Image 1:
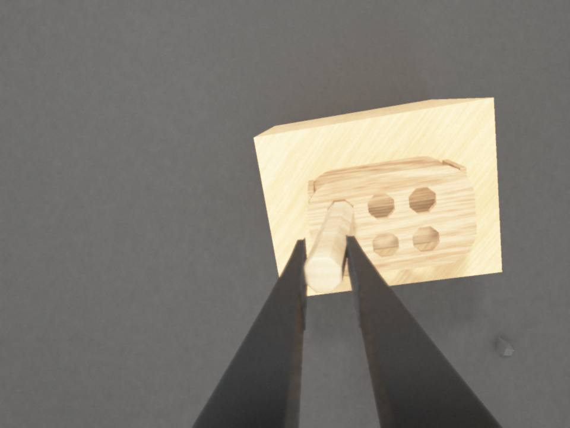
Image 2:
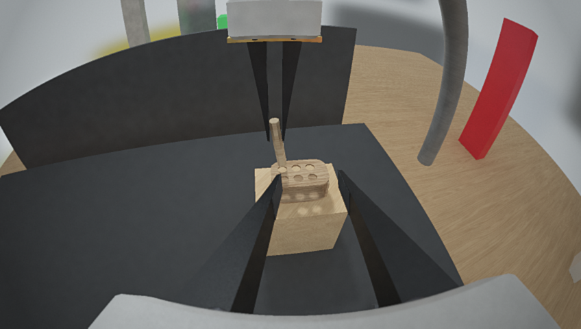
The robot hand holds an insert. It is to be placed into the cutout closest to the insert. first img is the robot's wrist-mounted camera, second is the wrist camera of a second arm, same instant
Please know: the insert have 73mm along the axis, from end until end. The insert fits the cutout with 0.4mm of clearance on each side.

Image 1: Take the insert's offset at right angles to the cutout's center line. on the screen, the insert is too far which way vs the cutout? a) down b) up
b
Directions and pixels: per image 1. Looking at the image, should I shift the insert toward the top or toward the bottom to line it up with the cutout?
Shift it toward the bottom of the image.
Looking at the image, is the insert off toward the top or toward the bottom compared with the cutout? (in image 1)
It's off toward the top of the image.
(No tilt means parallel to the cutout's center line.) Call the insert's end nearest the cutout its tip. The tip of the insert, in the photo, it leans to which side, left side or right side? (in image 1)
right
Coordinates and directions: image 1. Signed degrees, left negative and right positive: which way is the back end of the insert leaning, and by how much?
-8°
